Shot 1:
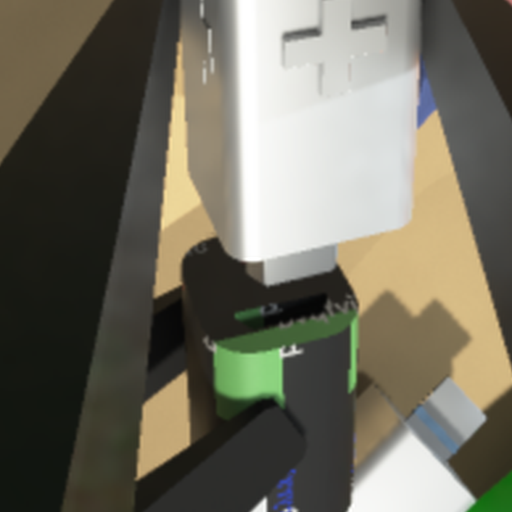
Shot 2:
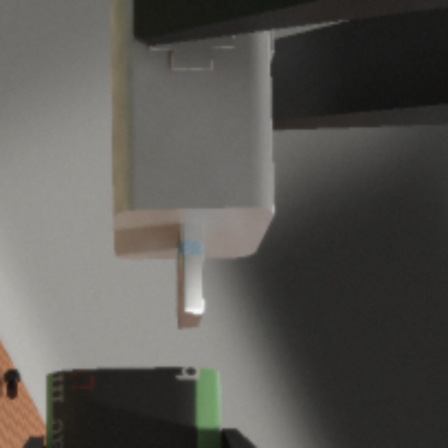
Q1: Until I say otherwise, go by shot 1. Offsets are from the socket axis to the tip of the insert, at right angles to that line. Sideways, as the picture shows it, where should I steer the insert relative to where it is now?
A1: Further left
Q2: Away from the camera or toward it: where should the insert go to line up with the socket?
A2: Away from it
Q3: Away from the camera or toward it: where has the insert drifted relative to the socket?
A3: Toward it
